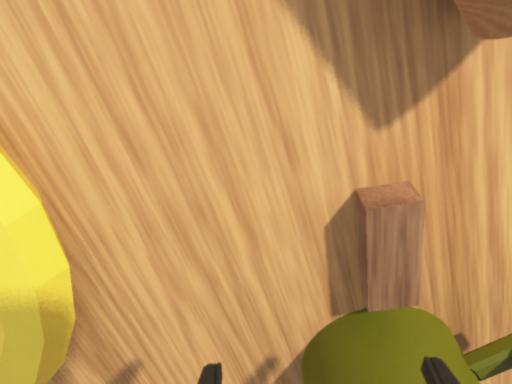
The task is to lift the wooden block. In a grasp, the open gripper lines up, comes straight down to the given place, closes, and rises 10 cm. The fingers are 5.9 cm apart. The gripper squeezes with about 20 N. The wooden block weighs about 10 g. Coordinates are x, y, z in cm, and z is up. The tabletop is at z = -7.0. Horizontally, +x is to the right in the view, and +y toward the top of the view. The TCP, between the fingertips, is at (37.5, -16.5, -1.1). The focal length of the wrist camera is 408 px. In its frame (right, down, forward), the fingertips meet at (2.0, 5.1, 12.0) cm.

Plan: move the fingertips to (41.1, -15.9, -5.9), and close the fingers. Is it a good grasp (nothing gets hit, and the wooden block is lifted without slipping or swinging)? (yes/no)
yes

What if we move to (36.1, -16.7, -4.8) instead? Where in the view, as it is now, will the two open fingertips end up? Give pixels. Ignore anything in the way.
(187, 287) and (345, 283)

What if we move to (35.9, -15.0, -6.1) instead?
(182, 228) and (337, 225)

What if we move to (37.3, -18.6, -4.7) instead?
(221, 325) and (370, 321)

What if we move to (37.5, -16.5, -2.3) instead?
(223, 336) and (408, 331)
